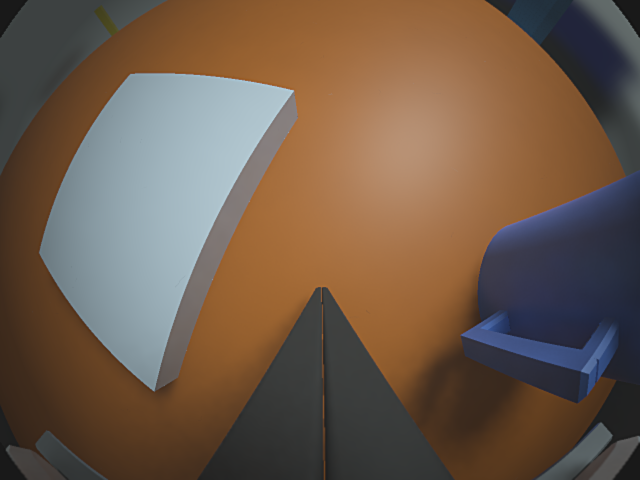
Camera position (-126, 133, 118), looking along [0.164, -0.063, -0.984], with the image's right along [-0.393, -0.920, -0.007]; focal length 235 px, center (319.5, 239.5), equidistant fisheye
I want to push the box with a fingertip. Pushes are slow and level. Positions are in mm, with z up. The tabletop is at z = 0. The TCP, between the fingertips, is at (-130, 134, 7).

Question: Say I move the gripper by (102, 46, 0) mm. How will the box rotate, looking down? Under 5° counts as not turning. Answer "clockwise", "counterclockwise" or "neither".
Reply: counterclockwise

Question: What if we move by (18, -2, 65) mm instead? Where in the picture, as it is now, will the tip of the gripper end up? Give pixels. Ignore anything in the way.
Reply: (296, 218)

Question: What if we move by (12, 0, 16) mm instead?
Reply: (310, 265)

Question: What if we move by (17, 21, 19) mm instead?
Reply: (257, 271)

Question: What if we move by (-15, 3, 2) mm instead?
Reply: (327, 322)
